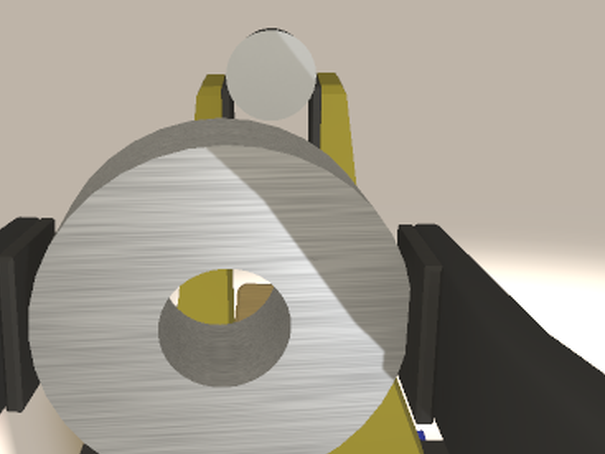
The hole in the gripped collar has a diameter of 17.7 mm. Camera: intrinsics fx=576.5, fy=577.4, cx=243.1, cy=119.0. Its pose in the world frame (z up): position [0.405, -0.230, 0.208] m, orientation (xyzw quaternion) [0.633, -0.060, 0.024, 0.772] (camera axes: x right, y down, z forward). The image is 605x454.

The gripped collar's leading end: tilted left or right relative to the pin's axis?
left
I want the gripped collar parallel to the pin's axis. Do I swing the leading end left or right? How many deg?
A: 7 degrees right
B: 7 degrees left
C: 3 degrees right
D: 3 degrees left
A
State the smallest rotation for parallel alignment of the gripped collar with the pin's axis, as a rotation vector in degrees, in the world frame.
[-7, 0, 7]
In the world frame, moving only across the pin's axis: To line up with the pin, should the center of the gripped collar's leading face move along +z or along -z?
-z
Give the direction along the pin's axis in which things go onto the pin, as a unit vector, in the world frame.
[0.00, -1.00, 0.07]
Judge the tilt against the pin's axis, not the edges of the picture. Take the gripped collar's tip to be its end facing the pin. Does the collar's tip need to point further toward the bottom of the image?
Yes
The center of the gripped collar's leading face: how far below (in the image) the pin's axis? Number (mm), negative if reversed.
29.7
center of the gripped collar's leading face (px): (220, 274)
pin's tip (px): (270, 76)
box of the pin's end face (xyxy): [226, 30, 315, 120]
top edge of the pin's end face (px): (271, 30)
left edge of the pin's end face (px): (226, 75)
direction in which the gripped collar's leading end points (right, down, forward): [-0.08, -0.23, 0.97]
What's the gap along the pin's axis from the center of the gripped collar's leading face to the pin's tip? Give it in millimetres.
Unclear when looking along the axis: about 21 to 33 mm. A look from the side would help.
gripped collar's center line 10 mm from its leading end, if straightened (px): (214, 303)
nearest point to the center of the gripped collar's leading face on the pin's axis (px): (271, 85)
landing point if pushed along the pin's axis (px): (230, 225)
